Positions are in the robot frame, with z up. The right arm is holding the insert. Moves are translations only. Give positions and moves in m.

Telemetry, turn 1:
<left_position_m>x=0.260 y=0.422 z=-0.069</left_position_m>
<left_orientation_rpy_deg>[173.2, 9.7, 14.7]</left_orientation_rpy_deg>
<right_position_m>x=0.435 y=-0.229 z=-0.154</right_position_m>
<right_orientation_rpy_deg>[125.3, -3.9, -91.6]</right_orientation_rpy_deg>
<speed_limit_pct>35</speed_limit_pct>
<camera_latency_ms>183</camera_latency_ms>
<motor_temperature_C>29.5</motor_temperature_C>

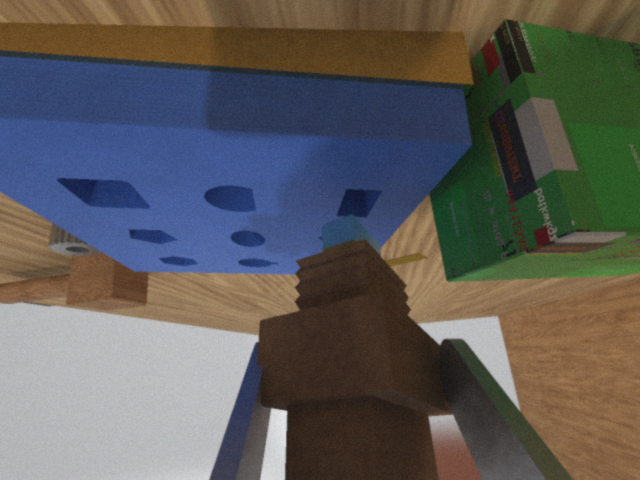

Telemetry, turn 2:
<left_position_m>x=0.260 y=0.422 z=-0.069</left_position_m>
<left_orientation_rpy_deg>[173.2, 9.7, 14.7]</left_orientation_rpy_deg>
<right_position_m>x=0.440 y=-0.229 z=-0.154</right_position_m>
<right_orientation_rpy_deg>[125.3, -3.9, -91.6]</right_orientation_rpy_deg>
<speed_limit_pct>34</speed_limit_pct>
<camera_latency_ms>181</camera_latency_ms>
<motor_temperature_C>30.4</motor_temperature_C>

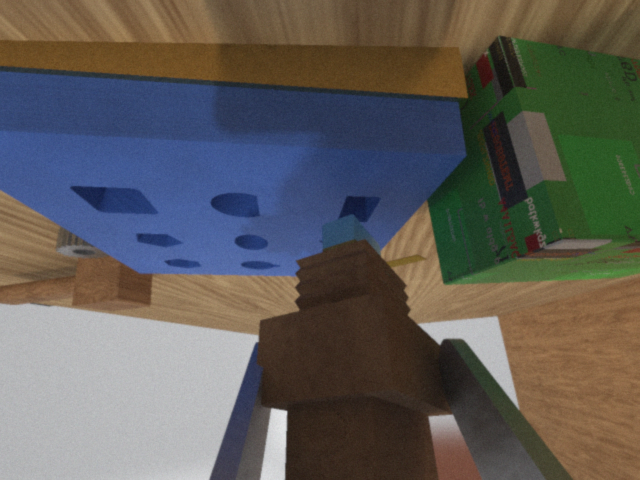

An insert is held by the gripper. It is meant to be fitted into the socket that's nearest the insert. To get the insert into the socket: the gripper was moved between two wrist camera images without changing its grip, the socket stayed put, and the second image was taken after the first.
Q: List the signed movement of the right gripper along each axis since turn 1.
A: x=0.005 y=0.000 z=0.000

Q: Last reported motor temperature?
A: 30.4 C

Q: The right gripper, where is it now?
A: x=0.440 y=-0.229 z=-0.154
